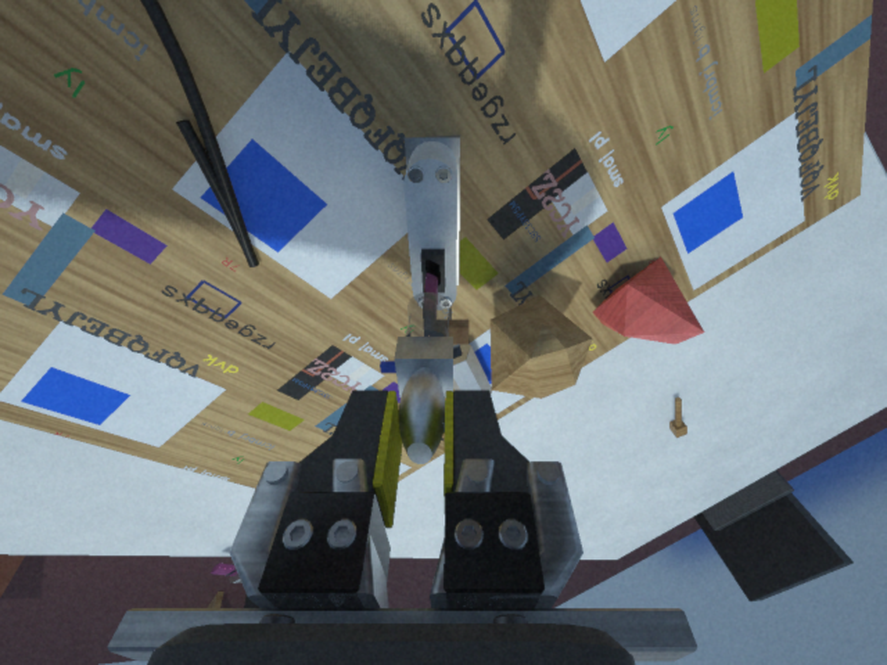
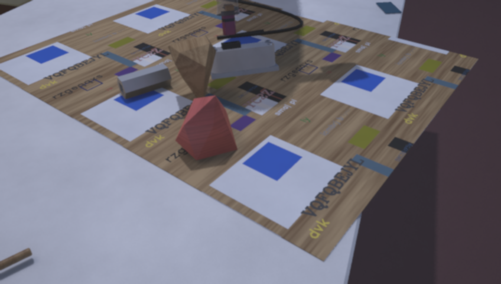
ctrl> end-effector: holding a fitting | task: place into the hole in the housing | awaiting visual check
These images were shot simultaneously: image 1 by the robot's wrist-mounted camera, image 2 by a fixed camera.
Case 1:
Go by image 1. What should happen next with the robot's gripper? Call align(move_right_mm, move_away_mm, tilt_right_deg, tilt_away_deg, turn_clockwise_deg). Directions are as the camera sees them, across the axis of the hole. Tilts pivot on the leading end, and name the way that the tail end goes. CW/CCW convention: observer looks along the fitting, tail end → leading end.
align(0.0, 0.0, 0, 0, 0)
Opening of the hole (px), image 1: (433, 275)
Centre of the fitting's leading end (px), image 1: (432, 286)
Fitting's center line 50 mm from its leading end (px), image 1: (425, 379)
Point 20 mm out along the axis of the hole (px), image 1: (431, 303)
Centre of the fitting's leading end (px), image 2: (230, 34)
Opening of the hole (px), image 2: (230, 42)
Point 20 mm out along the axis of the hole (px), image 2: (229, 23)
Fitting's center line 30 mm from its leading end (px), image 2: (227, 4)
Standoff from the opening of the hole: 8.4 mm
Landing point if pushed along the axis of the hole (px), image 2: (230, 42)
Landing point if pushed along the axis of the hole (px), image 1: (433, 275)
